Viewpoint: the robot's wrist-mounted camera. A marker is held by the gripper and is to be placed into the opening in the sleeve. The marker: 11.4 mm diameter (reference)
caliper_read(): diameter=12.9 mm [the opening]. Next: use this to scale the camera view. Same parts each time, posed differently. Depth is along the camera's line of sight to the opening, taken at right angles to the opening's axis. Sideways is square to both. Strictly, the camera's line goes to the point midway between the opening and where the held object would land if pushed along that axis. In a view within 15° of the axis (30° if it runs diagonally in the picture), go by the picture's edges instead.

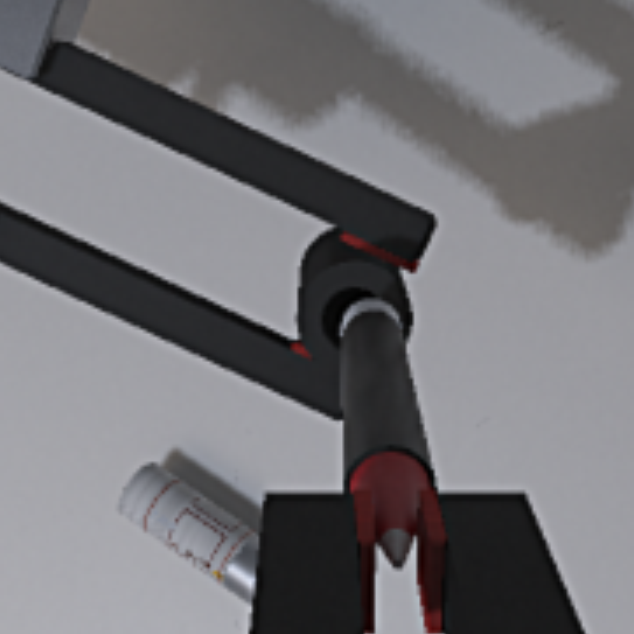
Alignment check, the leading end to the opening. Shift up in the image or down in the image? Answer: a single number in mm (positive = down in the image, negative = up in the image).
0.2
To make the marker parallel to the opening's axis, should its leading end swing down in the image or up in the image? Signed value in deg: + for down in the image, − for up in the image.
-2
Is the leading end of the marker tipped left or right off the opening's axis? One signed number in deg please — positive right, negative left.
1
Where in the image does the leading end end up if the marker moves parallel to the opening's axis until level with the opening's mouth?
(369, 318)
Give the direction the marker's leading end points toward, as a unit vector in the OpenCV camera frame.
[0.01, -0.31, 0.95]
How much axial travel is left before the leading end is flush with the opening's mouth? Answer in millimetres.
Unclear when looking along the axis: roughly 2 to 33 mm. A side view would help.

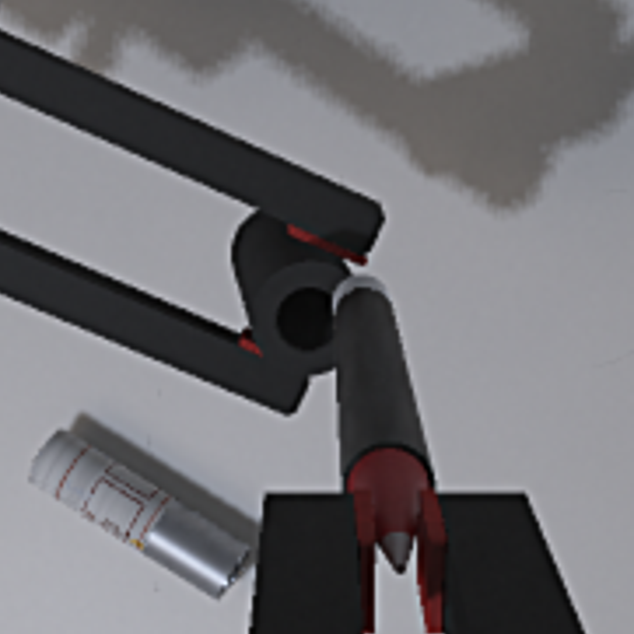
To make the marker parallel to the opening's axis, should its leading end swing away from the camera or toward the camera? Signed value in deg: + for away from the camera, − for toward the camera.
-8
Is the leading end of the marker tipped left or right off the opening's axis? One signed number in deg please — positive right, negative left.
4
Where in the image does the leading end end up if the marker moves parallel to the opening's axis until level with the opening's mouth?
(359, 298)
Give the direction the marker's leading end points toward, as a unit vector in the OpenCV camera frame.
[0.00, -0.35, 0.94]
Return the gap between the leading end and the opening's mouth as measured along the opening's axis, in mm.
3.2 mm

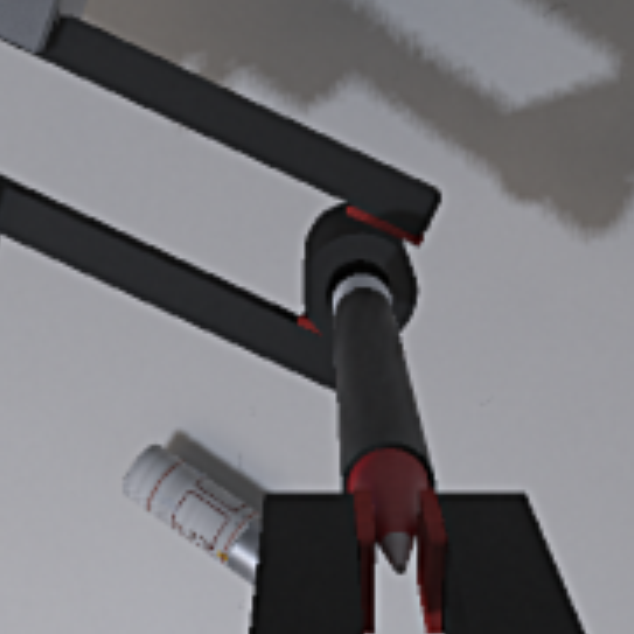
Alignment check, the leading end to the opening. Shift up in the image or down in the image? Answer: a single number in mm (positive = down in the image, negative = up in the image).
0.0
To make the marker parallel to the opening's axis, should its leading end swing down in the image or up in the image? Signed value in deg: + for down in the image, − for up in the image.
0
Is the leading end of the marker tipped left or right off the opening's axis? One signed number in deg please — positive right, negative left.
0
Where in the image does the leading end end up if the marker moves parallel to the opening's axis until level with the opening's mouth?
(360, 292)
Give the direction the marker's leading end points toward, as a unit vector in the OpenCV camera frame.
[0.00, -0.35, 0.94]
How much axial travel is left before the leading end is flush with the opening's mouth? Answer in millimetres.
Unclear when looking along the axis: roughly 6 to 37 mm. A side view would help.
